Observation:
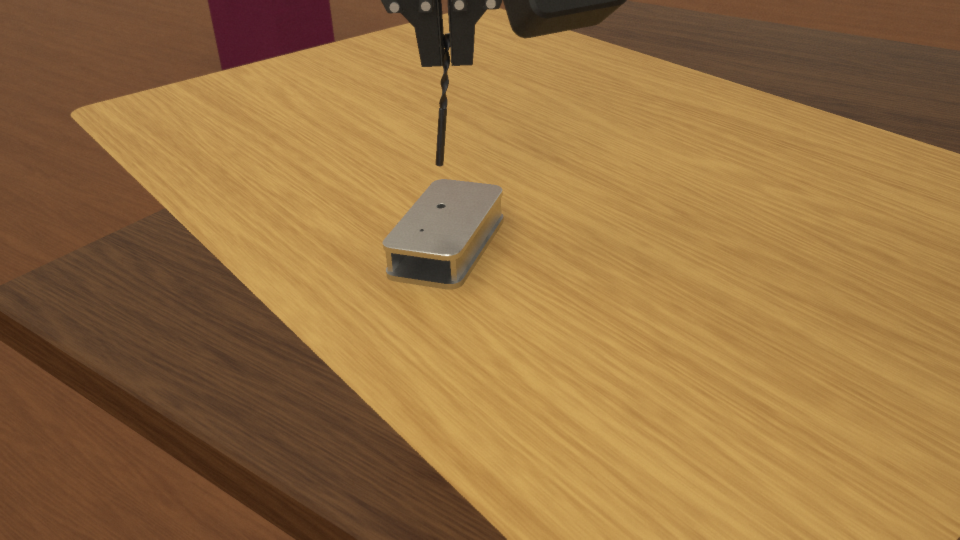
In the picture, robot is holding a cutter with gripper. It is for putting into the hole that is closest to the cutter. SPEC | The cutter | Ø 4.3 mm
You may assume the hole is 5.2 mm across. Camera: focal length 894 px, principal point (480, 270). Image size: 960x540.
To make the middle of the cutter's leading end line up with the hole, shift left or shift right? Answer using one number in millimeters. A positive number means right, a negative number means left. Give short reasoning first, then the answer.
Bottom at (439, 165), hole at (441, 205)
Gap along the axis ≈ 25.1 mm
Pushed straight in, it lands at (442, 207)
Its miss has a component of 1.4 px right
Scale that way ≈ 1.84 px/mm
Offset = 1.4 / 1.84 = 0.8 mm
So: -0.8
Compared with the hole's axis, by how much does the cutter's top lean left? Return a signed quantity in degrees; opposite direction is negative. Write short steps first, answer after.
Bottom at (439, 165)
50 mm back along its center line: (445, 71)
If it were straight, that would be at (432, 74)
The difference has a component of 13.1 px right
At about 1.99 px/mm, that's 13.1 / 1.99 = 6.6 mm
Its top leans asin(6.6 / 50) = 8° that way, so its bottom points left
So: -8
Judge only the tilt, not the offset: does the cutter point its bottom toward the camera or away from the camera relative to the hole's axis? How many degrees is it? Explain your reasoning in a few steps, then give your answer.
If it were straight, the cutter would be seen about 65° from end-on
It's seen about 72° from end-on
Its top leans 72 - 65 = 7° away from the camera, so its bottom points toward the camera
So: toward, 7°
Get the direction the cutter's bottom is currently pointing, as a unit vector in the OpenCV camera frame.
[-0.08, 0.91, 0.42]
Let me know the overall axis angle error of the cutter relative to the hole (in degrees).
10°
